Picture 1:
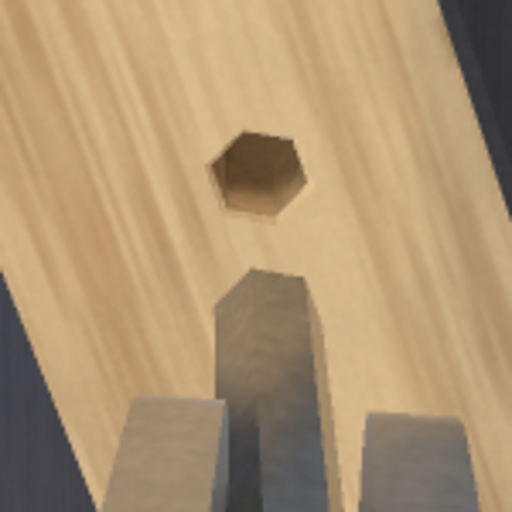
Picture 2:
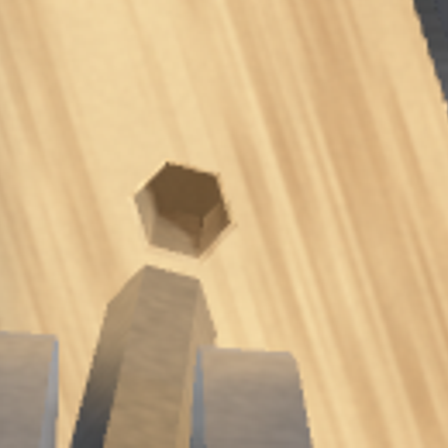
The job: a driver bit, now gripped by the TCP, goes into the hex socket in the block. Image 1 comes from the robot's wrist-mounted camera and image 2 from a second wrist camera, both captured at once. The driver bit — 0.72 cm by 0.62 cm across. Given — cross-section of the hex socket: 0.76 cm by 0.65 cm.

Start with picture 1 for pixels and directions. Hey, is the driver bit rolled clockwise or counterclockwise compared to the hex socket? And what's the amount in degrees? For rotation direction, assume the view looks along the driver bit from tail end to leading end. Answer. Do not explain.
0°
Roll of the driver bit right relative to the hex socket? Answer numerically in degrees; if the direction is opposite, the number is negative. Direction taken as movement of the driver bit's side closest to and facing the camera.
0
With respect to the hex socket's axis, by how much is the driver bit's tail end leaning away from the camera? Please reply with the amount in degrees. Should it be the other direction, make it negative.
0
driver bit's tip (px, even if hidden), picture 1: (268, 312)
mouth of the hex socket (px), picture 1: (259, 177)
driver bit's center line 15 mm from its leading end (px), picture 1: (277, 461)
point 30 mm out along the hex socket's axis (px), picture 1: (277, 425)
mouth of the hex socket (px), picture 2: (181, 212)
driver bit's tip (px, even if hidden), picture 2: (162, 314)
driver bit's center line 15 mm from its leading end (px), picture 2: (140, 429)
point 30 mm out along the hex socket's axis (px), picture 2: (144, 403)
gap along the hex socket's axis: 18.1 mm
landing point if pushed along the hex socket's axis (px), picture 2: (182, 211)
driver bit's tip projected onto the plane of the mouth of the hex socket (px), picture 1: (258, 177)
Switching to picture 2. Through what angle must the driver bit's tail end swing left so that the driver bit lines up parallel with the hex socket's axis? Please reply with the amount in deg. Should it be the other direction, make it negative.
0
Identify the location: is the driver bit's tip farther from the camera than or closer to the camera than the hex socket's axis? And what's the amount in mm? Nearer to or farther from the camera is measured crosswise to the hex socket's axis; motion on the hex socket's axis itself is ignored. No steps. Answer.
closer, 0.1 mm
